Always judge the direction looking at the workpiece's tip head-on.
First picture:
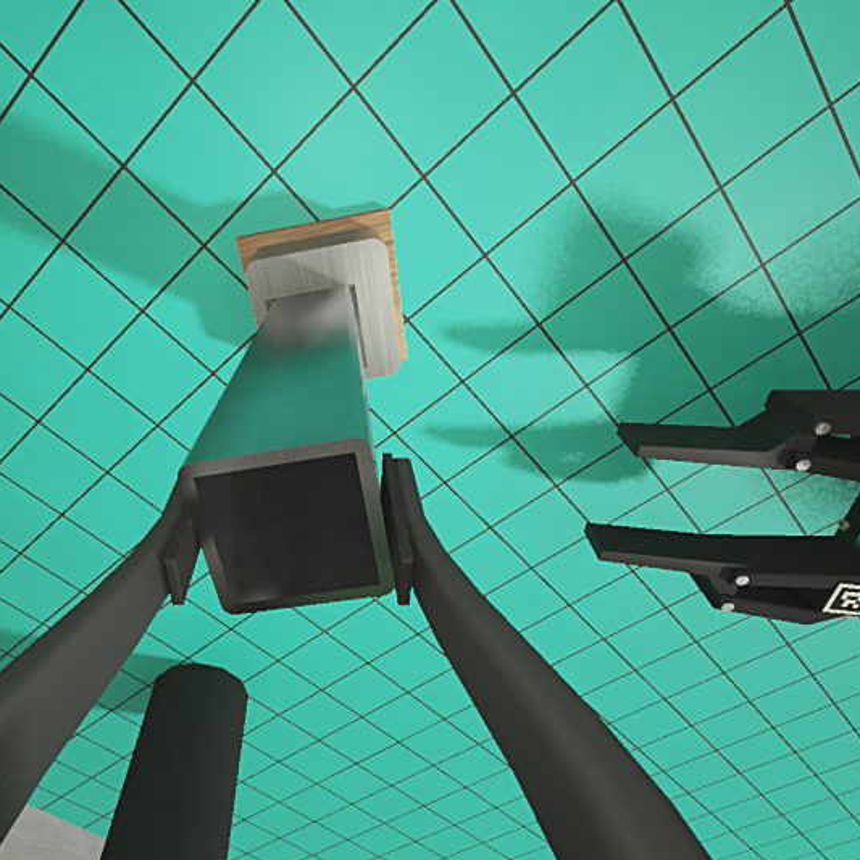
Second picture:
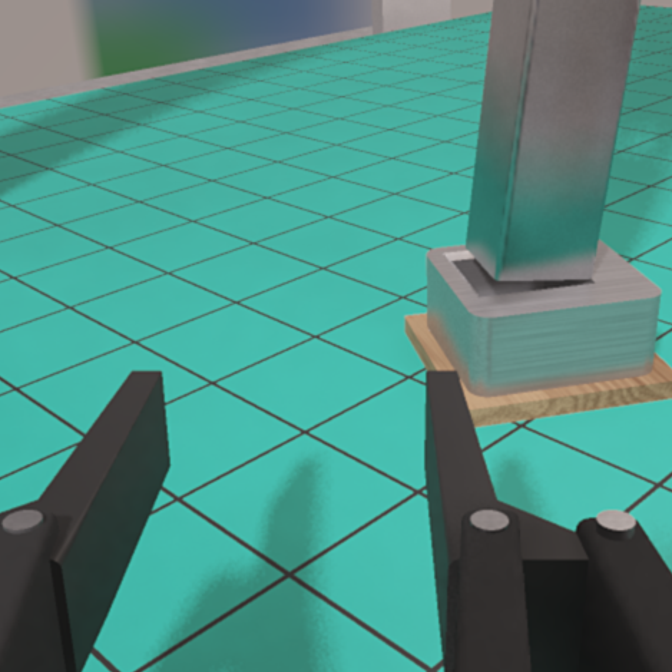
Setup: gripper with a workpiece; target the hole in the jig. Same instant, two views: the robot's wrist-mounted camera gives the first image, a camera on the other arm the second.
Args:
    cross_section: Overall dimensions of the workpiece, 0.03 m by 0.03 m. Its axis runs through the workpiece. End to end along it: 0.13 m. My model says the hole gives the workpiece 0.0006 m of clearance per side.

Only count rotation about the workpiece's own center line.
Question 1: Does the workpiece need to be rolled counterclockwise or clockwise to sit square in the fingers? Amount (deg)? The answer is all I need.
10° counterclockwise
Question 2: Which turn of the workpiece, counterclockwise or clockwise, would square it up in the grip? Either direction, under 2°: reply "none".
Counterclockwise
